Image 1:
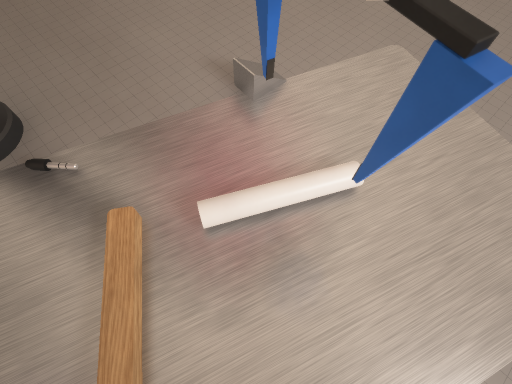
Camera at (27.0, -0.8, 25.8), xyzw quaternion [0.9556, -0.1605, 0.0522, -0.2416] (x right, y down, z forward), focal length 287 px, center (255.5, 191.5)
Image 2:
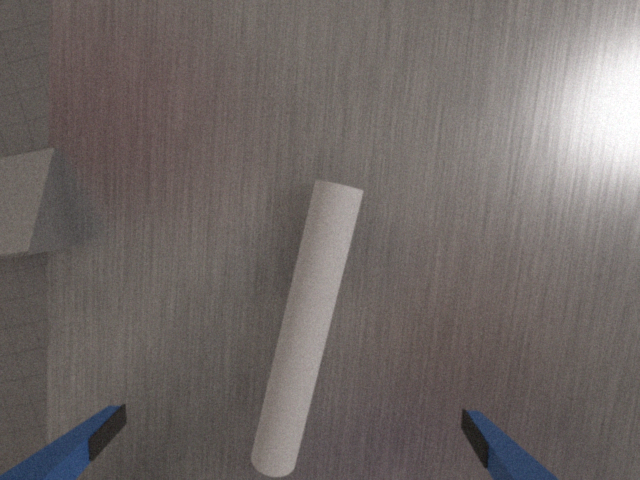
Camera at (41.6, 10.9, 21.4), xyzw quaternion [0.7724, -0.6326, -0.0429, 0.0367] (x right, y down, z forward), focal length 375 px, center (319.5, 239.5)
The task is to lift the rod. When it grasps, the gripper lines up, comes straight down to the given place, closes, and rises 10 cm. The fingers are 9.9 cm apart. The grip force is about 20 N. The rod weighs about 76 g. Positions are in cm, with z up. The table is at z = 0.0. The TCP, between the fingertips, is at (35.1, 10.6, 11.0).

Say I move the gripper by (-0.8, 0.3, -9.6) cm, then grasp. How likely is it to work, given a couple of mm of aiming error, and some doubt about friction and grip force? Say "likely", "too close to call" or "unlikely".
too close to call
